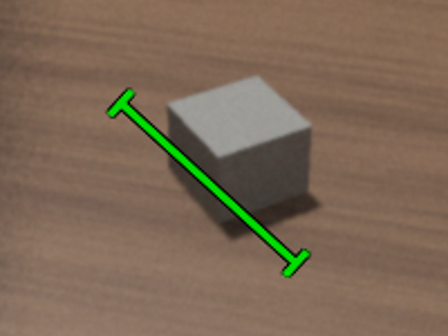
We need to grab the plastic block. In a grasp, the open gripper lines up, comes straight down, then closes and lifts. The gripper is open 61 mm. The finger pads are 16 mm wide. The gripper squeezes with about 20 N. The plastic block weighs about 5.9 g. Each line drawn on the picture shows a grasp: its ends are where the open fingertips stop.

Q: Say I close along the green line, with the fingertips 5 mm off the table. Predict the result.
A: It's held firmly, and lifts cleanly.
